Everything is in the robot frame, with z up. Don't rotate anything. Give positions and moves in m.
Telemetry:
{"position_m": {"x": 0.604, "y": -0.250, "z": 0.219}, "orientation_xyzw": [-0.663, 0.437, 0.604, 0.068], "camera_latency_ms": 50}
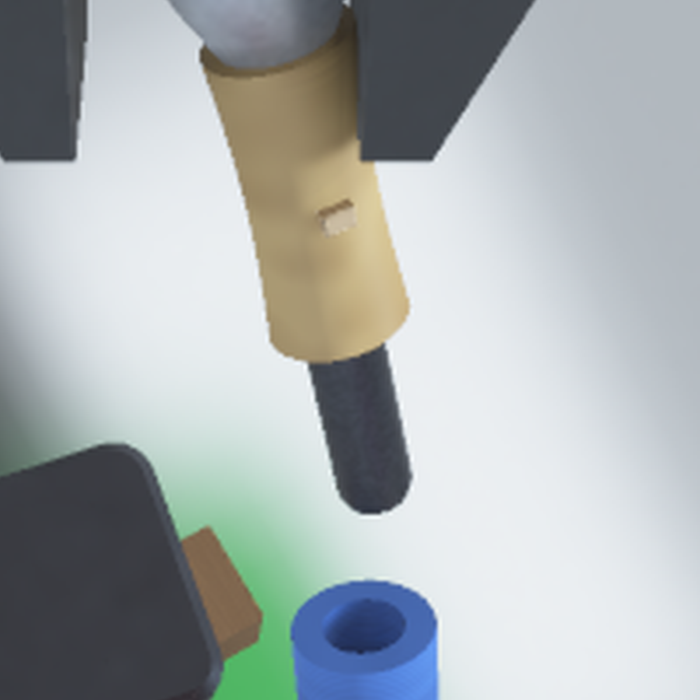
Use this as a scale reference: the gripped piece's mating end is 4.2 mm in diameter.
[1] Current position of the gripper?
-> {"x": 0.604, "y": -0.250, "z": 0.219}
